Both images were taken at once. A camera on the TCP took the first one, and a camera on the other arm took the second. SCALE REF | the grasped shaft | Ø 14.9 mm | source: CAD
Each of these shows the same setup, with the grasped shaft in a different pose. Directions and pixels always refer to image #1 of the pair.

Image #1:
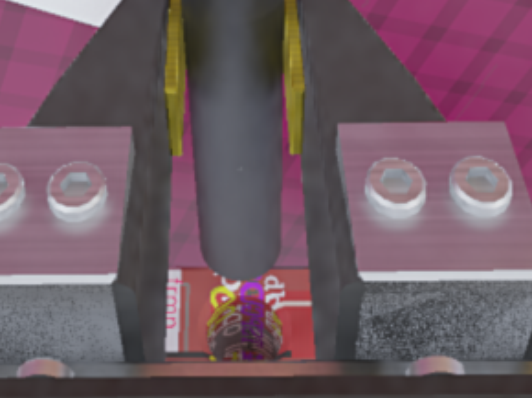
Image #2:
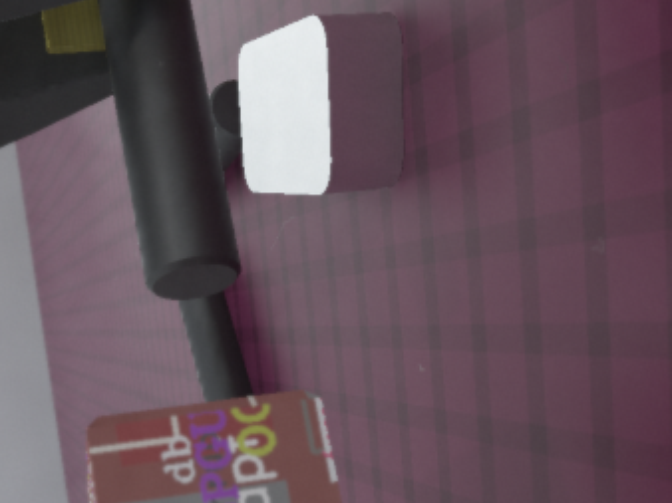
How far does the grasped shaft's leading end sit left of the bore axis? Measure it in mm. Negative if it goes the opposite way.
0.3
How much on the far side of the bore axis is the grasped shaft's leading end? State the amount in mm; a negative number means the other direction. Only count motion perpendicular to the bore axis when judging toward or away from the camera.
2.9
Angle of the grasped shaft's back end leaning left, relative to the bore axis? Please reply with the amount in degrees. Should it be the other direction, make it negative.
0.3
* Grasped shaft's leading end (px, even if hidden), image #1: x=240, y=244
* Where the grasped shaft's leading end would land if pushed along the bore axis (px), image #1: x=242, y=313

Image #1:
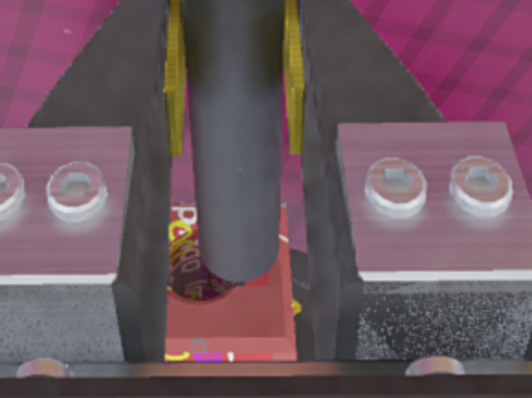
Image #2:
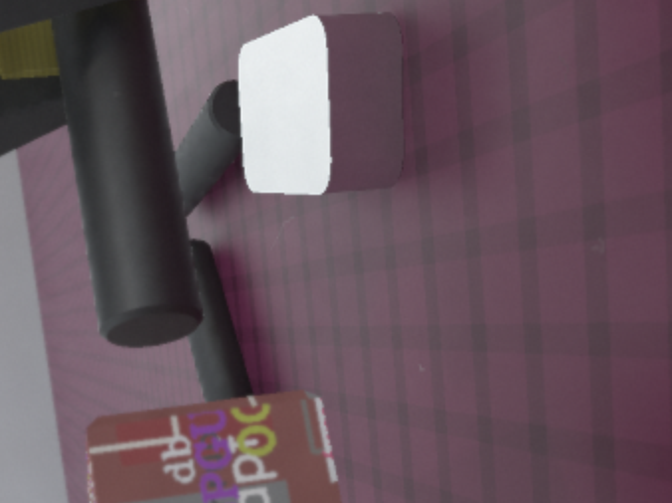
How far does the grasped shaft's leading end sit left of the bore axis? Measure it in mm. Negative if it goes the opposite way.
-7.6
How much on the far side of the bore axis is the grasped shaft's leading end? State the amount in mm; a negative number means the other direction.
-6.0
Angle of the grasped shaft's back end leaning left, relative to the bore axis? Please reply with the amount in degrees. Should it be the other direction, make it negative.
0.0
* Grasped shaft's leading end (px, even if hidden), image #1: x=238, y=245
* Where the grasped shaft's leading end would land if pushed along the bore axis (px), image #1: x=239, y=286
